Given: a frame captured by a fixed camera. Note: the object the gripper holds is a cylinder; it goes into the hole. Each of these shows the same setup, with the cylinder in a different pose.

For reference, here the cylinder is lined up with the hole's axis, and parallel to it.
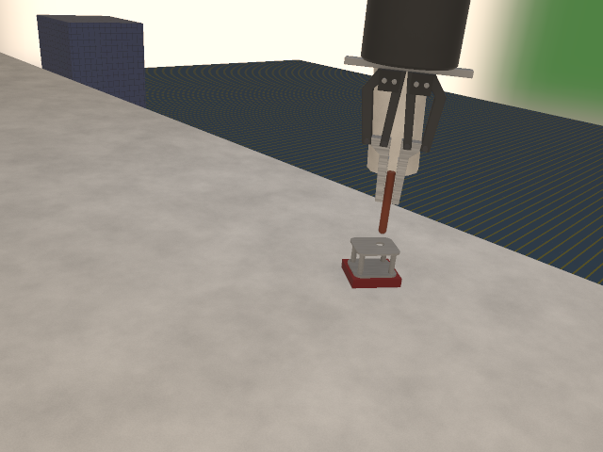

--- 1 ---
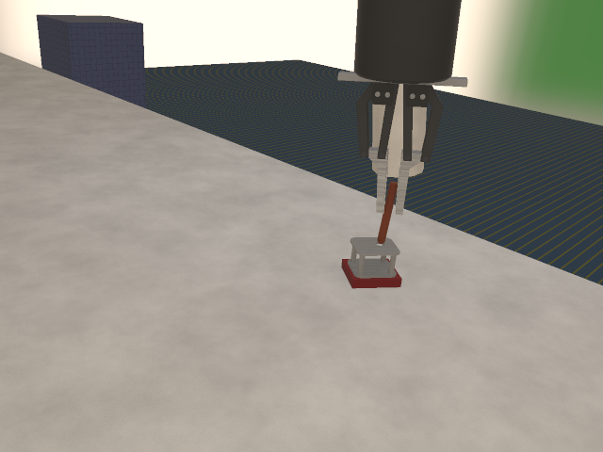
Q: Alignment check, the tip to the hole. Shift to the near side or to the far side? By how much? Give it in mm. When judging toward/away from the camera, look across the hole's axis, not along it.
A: far side, 1.6 mm
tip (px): x=380, y=243

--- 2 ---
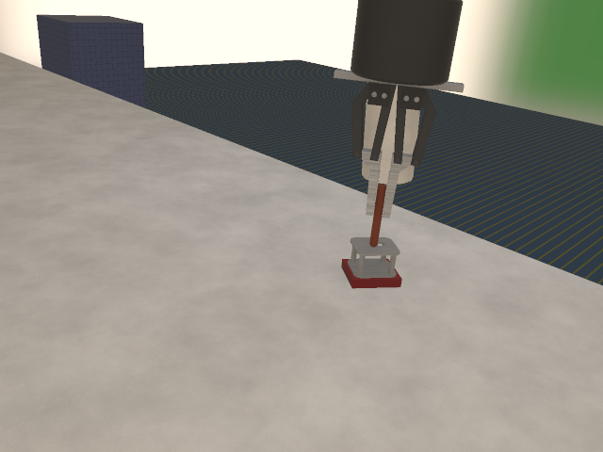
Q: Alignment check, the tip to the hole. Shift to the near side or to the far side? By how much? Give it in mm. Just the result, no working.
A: far side, 9.0 mm
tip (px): x=373, y=246
